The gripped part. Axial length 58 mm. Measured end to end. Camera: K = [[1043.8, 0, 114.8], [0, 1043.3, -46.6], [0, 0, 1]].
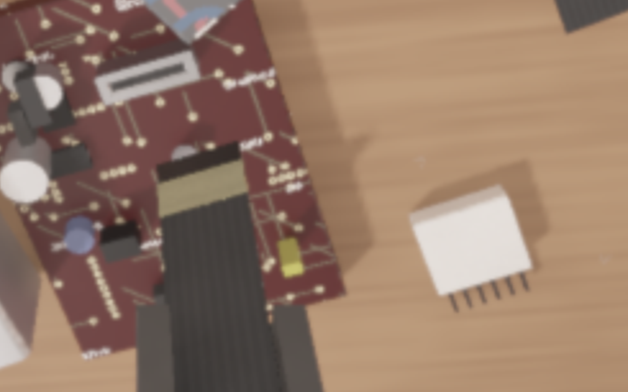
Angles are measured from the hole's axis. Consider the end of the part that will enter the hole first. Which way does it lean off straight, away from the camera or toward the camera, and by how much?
Toward the camera, 5°

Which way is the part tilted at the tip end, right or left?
Left

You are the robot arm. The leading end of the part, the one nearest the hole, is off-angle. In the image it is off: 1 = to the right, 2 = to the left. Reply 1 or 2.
2

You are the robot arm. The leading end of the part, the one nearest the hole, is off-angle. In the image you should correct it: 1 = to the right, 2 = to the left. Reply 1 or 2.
1

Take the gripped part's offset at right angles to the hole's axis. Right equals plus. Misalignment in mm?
7 mm

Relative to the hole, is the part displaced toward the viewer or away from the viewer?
Toward the viewer

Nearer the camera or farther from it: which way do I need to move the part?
Farther from it.
